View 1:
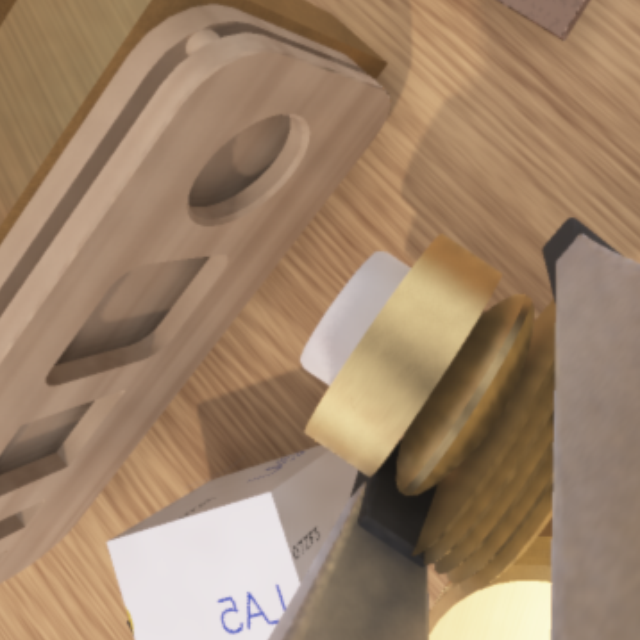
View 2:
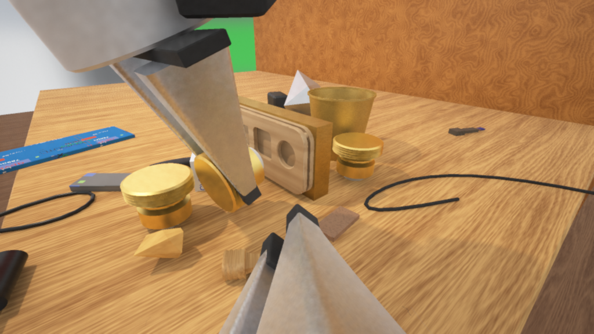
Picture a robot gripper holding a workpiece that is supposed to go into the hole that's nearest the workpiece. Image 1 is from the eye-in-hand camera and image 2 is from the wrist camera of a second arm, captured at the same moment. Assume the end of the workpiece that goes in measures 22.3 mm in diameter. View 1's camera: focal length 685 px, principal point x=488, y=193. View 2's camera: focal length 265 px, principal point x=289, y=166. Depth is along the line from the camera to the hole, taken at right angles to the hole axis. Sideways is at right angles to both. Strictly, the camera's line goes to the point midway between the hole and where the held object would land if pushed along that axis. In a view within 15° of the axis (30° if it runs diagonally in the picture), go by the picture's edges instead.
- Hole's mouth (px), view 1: x=252, y=171
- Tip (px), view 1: x=341, y=305
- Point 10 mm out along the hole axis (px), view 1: x=290, y=208
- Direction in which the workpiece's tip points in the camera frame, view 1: [-0.83, -0.55, 0.03]
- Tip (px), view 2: x=254, y=159
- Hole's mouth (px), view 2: x=285, y=154
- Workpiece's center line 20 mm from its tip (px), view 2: x=235, y=171
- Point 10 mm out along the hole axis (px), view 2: x=276, y=158
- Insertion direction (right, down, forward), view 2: [0.76, -0.29, 0.58]
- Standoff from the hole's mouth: 28.9 mm
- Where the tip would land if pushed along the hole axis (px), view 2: x=282, y=149
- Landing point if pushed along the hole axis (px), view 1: x=226, y=190

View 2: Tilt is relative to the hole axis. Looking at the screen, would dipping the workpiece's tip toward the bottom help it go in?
Yes

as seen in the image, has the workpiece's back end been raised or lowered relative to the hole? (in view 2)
it's been lowered.

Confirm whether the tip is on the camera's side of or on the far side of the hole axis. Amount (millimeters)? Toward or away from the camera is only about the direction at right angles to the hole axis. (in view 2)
2.2 mm to the far side

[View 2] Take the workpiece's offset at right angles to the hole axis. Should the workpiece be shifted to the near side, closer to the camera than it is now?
Yes
